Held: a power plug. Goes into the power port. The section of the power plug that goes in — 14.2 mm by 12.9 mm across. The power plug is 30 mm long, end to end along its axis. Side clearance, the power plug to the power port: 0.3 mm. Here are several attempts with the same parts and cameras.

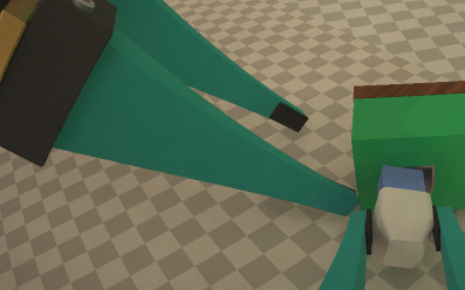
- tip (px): (398, 184)
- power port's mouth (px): (411, 185)

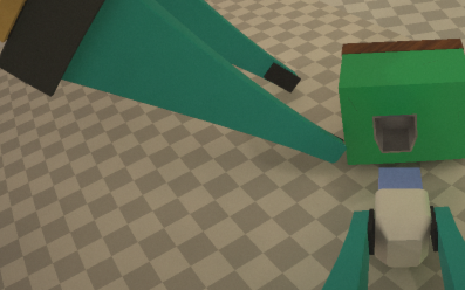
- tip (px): (398, 184)
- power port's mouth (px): (395, 134)

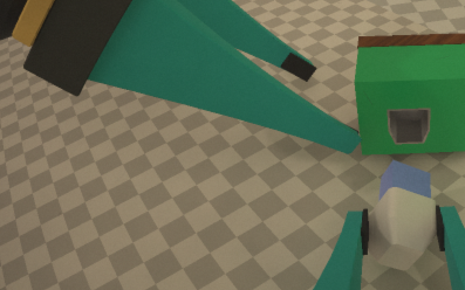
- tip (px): (401, 179)
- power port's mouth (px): (409, 126)

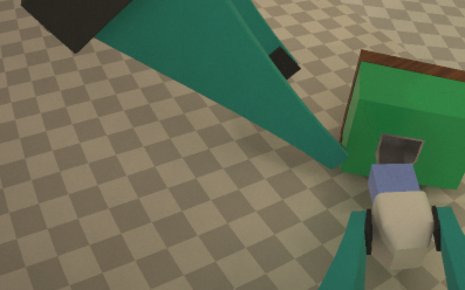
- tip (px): (388, 178)
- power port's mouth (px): (397, 154)

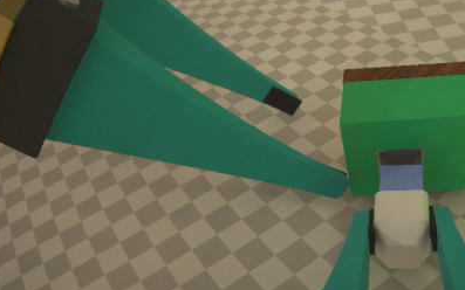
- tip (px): (402, 180)
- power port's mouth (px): (401, 167)
